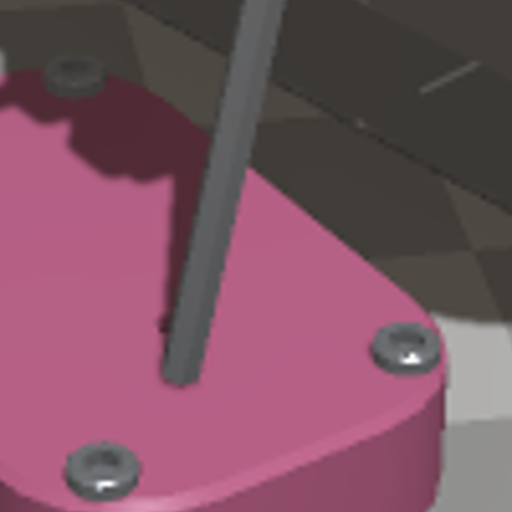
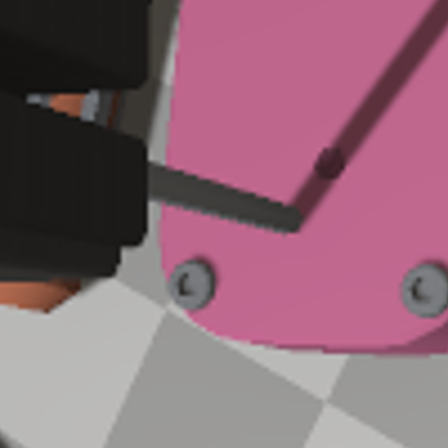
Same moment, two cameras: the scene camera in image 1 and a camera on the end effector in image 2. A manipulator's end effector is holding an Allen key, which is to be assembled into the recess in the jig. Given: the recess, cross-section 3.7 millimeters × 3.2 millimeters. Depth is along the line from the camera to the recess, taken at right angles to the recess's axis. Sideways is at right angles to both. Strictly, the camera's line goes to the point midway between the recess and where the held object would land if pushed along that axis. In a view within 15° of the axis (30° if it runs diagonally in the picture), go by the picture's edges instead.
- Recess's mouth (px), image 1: [179, 323]
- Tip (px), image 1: [179, 375]
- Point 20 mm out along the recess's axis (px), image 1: [179, 90]
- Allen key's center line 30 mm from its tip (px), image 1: [260, 9]
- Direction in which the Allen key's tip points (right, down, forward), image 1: [-0.22, 0.83, 0.51]
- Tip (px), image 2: [290, 220]
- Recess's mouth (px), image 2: [330, 164]
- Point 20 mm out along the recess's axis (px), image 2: [230, 120]
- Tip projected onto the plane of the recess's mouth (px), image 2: [292, 221]
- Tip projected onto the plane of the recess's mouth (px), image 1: [179, 379]

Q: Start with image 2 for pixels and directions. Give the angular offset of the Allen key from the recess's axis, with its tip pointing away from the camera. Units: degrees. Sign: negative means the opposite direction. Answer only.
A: 11

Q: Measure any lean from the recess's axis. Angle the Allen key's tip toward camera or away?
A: toward

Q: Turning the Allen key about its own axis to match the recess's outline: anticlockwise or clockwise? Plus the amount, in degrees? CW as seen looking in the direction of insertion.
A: Hard to tell from this view: somewhere between 28° clockwise and 7° anticlockwise. I'd look again from closer, or from another side.

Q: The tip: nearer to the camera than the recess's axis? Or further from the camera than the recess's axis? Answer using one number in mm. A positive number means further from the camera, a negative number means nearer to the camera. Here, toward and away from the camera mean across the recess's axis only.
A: 1.6

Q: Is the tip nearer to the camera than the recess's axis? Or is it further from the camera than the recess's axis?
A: Further
